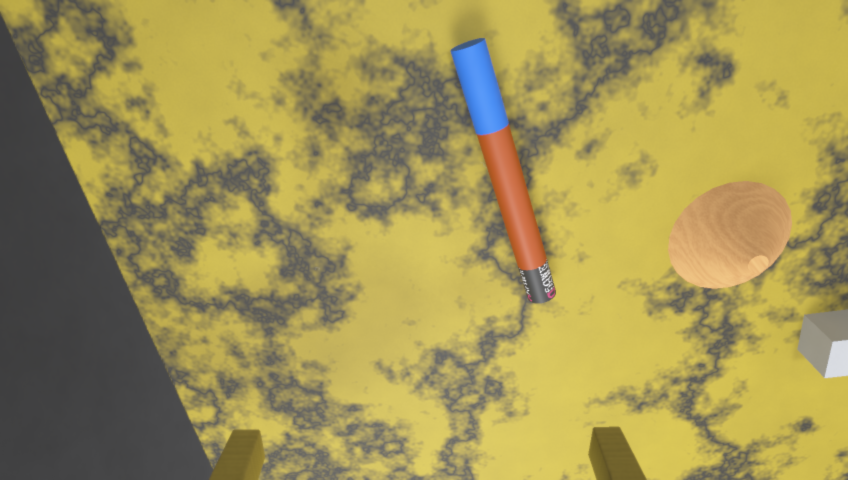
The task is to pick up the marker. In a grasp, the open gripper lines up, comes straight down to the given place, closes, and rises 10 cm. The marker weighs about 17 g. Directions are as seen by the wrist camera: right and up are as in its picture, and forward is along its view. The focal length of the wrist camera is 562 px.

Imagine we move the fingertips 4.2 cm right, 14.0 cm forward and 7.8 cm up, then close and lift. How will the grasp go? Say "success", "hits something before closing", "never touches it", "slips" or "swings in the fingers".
slips
